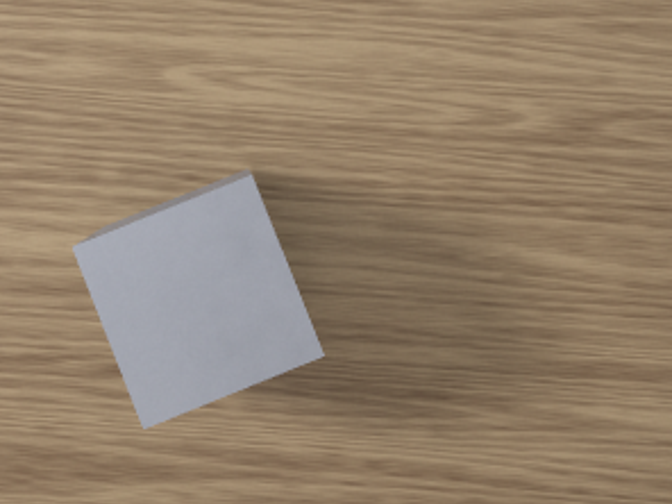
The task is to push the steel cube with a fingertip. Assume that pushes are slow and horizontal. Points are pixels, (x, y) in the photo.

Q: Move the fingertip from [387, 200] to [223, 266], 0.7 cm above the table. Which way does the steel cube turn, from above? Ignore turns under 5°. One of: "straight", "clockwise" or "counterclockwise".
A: straight
